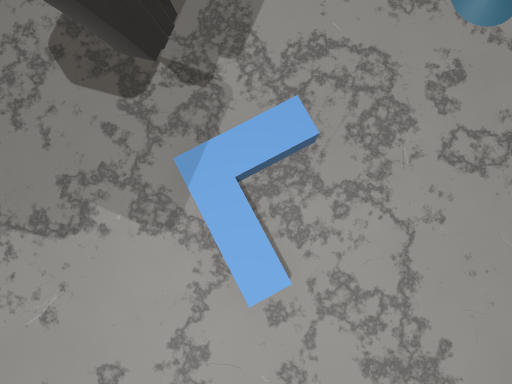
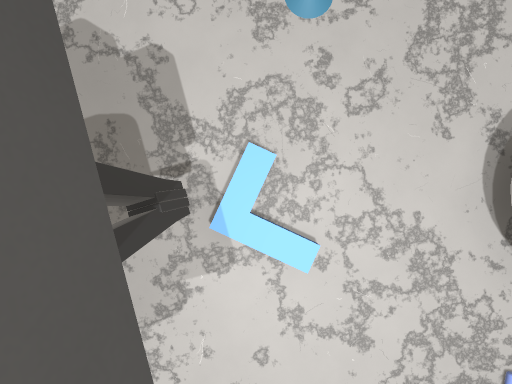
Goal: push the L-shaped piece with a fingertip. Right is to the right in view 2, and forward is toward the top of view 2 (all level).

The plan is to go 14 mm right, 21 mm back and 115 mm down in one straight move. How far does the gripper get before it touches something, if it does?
About 88 mm
